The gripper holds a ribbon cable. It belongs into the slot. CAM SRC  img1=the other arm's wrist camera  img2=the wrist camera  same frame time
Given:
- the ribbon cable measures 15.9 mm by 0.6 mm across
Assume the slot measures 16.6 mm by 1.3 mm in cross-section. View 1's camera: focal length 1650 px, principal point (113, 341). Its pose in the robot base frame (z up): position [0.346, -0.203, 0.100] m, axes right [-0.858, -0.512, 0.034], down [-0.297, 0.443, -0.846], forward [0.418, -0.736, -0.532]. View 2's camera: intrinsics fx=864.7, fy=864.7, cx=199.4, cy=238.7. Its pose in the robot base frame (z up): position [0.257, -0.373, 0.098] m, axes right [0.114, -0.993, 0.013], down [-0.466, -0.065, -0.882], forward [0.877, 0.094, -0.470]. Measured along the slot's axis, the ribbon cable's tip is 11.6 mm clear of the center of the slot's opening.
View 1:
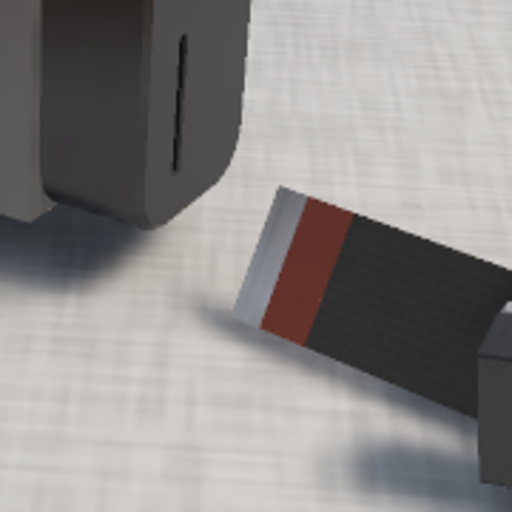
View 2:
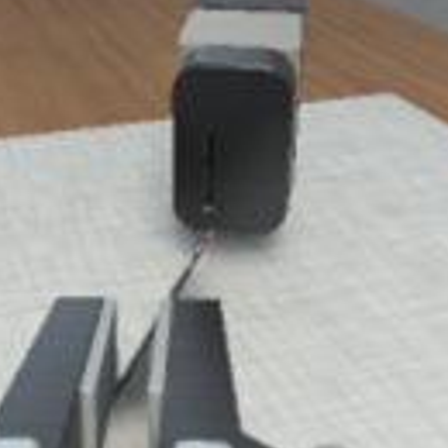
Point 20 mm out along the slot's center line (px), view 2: (197, 213)
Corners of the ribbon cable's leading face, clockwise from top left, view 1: (278, 185), (281, 186), (233, 315), (230, 315)
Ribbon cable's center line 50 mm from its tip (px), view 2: (113, 400)
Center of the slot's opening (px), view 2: (208, 172)
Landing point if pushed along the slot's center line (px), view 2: (200, 231)
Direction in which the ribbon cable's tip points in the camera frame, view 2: [0.26, -0.44, 0.86]
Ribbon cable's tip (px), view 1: (255, 251)
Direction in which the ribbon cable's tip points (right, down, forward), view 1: [-0.78, -0.35, 0.53]
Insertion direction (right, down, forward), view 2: [0.11, -0.47, 0.88]
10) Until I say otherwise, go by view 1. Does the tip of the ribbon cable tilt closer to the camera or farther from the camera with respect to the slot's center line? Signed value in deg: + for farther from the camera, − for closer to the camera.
8
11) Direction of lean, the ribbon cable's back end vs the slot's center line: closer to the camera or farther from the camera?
Closer
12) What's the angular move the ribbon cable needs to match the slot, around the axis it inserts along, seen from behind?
30 degrees counterclockwise
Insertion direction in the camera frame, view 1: [-0.86, -0.30, 0.42]
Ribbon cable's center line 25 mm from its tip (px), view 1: (448, 327)
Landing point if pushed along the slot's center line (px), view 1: (167, 224)
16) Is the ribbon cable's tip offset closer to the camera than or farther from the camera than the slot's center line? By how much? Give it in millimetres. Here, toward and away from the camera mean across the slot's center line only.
Farther, 5.7 mm
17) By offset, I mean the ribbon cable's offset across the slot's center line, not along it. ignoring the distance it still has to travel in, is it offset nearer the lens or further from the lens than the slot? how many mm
further from the lens, 5.7 mm
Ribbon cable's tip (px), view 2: (194, 256)
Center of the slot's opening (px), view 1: (179, 106)
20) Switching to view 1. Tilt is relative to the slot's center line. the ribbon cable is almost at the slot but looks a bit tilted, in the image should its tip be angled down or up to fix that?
its tip should be angled down.
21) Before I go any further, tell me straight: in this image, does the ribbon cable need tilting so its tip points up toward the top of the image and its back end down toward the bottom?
No
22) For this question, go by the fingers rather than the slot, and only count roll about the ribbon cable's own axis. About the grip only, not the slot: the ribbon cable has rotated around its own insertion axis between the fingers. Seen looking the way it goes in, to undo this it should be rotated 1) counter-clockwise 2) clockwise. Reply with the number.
1
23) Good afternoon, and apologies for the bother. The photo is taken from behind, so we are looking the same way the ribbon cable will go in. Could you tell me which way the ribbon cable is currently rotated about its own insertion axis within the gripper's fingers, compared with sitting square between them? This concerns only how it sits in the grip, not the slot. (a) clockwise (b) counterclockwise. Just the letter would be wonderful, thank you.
a
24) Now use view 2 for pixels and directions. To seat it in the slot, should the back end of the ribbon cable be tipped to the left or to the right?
right
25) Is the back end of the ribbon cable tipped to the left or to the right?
left
